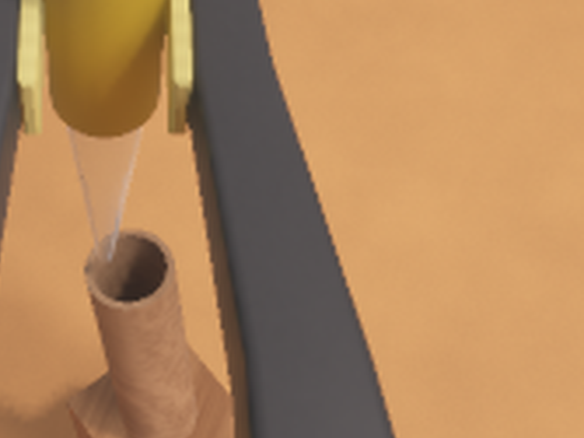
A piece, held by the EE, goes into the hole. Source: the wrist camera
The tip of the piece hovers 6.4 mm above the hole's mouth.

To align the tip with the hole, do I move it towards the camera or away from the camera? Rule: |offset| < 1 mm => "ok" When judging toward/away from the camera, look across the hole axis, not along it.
ok

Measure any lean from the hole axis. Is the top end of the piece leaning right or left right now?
Right

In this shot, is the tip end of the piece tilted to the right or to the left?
It's tilted to the left.
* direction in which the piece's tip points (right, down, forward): [0.00, 0.58, 0.82]
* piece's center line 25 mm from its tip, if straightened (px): (84, 165)
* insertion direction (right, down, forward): [0.12, 0.68, 0.73]
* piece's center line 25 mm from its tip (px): (104, 185)
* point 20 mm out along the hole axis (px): (115, 201)
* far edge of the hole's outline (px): (122, 236)
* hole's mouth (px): (129, 268)
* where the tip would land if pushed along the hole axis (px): (109, 275)
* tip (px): (104, 255)

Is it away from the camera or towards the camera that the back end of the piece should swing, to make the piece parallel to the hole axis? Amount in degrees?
9° away

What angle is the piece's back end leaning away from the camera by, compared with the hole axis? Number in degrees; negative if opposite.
-9
